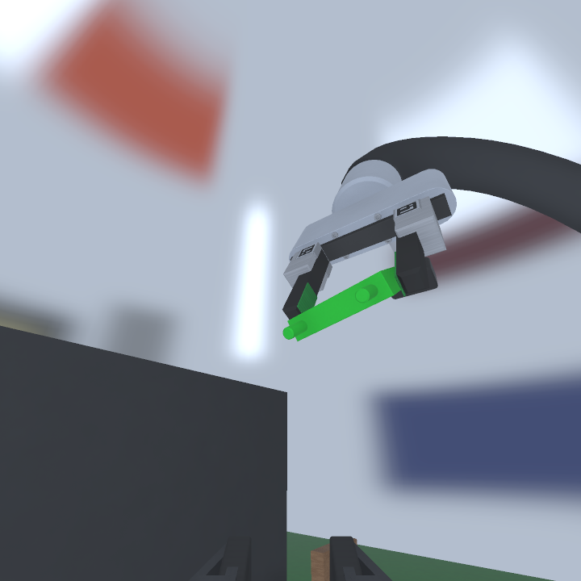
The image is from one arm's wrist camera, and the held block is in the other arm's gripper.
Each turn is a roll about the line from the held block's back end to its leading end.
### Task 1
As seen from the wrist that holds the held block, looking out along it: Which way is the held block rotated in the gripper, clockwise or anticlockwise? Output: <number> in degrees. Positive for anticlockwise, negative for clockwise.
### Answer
-10
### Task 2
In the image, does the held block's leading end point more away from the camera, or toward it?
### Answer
Toward
